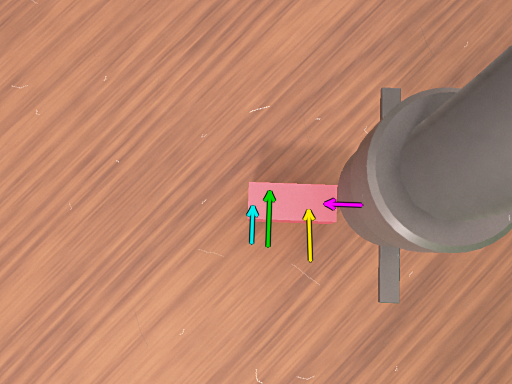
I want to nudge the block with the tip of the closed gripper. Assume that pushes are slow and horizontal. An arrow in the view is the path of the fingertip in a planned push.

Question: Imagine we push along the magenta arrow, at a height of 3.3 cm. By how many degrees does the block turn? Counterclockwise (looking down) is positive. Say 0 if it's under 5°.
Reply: 0
